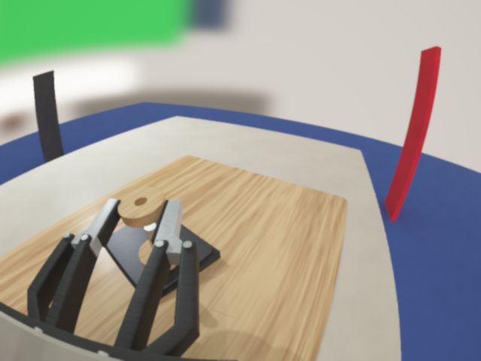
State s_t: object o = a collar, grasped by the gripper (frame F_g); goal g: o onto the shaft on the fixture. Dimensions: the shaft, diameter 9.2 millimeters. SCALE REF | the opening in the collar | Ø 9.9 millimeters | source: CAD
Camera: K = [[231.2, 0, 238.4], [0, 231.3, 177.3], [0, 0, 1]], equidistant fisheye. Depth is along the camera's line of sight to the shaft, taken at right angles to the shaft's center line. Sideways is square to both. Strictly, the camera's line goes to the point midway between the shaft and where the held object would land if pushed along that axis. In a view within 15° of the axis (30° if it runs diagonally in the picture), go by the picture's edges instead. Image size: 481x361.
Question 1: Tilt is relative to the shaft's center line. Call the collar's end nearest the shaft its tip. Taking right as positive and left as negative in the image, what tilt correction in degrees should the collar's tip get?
-5°

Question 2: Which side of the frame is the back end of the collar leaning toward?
Left
